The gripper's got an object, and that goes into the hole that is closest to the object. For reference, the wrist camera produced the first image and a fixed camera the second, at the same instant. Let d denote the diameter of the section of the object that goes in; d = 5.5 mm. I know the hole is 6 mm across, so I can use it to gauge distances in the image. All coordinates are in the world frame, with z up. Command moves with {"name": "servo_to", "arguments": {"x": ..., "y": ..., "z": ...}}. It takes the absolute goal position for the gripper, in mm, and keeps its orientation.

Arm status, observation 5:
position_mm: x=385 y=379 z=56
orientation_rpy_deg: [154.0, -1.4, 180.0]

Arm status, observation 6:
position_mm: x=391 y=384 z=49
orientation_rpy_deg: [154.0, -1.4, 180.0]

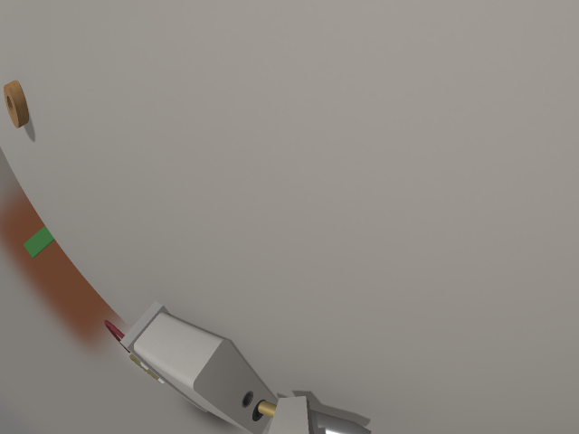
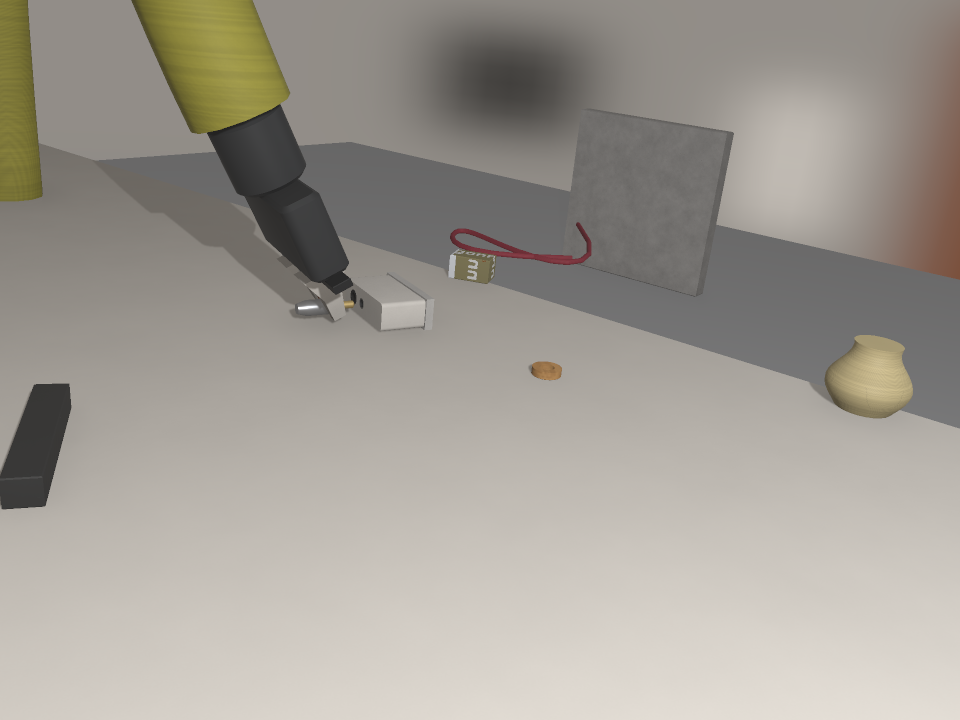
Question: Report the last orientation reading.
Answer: [154.0, -1.4, 180.0]

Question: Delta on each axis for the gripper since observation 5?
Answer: x=6 y=5 z=-7

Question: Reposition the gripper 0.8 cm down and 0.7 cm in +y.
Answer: {"name": "servo_to", "arguments": {"x": 391, "y": 391, "z": 41}}
